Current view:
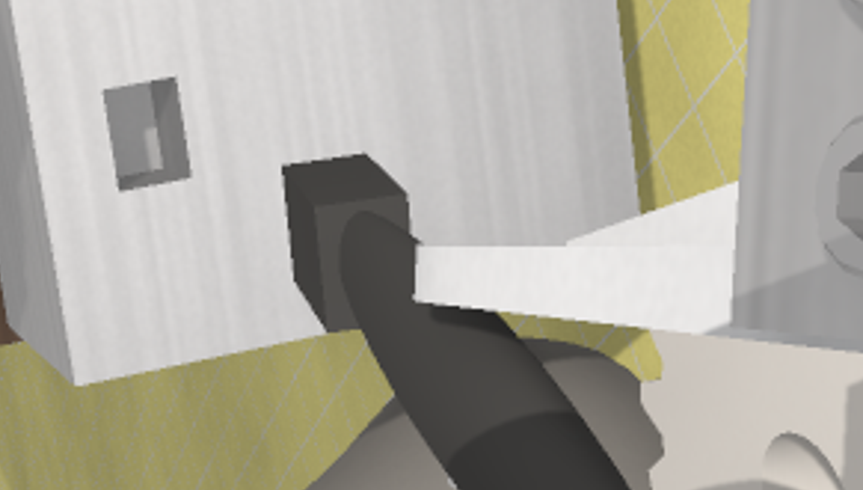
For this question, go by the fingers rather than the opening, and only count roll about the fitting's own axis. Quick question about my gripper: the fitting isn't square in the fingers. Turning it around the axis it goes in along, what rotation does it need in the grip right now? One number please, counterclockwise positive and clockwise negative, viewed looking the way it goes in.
-11°
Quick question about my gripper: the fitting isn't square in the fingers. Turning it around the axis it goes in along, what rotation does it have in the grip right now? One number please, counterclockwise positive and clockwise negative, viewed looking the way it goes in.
11°
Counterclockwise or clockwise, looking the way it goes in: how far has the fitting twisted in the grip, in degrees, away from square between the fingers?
counterclockwise, 11 degrees
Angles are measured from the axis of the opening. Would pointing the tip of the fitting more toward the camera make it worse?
No
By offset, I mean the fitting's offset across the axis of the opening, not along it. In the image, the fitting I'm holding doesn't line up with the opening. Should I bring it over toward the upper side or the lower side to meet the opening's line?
upper
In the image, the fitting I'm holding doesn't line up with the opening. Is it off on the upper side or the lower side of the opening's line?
lower
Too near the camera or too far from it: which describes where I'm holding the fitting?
Too far from it.
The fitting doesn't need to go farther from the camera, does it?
No, it doesn't.
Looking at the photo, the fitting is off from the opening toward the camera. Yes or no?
No
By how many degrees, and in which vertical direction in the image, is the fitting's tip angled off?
9° up
